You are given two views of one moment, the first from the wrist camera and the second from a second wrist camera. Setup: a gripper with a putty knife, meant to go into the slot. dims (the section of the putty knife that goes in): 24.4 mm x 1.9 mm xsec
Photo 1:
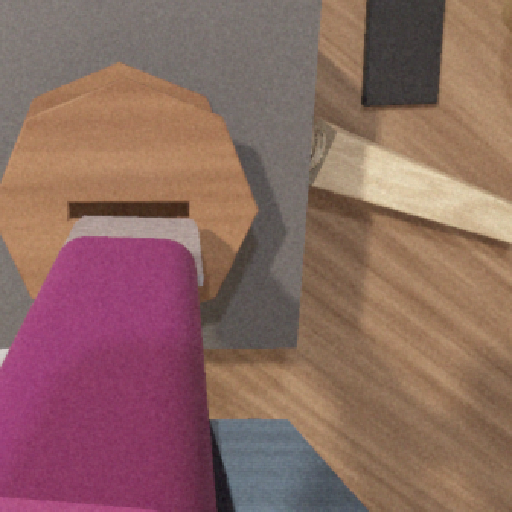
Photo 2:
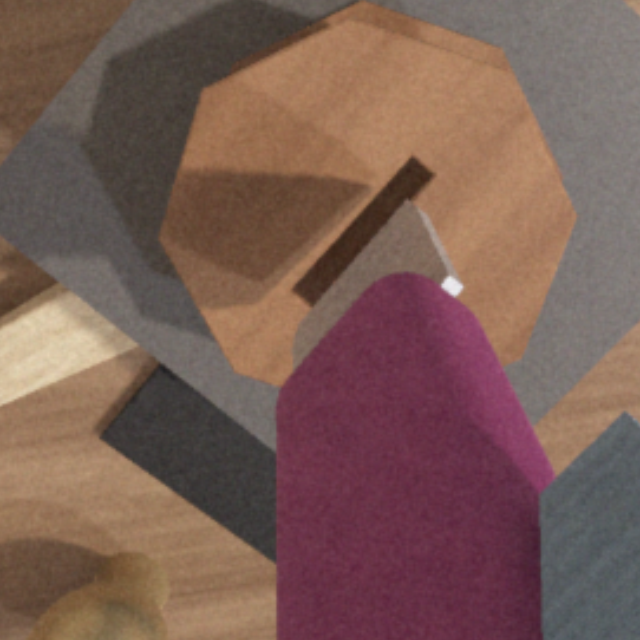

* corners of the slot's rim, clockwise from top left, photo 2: [411, 156], [433, 175], [311, 309], [289, 291]
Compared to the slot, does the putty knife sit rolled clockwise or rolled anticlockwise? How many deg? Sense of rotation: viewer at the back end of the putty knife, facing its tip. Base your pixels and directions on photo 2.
0.0°
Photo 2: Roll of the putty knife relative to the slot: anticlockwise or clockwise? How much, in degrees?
0.0°
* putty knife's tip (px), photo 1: [137, 219]
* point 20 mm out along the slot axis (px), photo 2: [347, 282]
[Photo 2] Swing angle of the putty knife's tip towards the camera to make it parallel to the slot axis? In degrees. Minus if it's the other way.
+3.6
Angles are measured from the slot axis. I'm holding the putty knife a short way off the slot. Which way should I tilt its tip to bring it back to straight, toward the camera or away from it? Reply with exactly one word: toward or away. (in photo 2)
toward
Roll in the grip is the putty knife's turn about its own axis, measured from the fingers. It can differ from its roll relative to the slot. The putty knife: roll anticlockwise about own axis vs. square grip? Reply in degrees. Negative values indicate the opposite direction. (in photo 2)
-0.3
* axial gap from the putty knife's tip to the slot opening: 8 mm
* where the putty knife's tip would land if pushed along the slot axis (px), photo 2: [360, 245]
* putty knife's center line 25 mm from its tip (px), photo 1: [130, 255]
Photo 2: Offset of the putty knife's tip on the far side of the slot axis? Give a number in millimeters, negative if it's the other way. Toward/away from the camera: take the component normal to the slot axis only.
+2
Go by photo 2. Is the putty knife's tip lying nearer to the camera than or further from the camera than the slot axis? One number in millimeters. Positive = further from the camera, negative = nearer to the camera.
+2
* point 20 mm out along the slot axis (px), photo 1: [135, 246]
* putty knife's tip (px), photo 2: [355, 264]
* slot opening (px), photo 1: [129, 211]
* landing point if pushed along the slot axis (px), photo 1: [135, 206]
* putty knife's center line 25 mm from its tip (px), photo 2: [370, 329]
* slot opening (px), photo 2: [360, 234]
